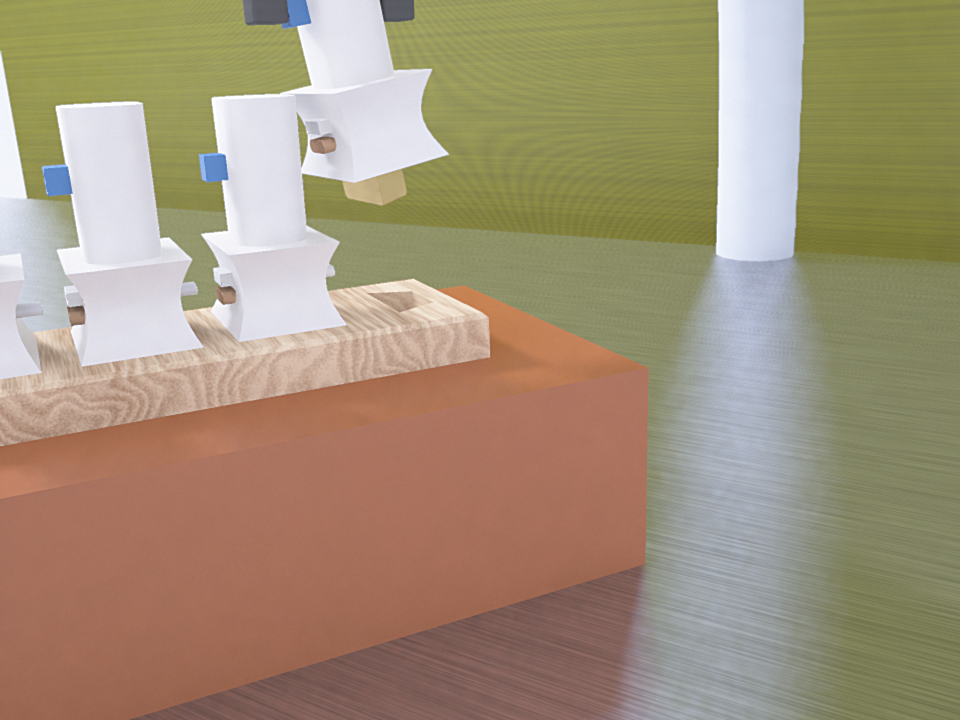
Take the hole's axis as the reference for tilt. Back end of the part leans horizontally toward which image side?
Left

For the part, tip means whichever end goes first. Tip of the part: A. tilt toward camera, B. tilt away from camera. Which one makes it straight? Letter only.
A

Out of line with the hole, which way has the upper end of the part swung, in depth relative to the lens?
Toward the lens

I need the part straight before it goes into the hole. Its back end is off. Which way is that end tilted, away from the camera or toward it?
Toward the camera.

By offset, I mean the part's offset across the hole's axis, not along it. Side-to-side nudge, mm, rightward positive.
4 mm

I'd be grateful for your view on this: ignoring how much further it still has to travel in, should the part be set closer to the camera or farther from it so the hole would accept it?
farther

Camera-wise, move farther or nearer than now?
Farther
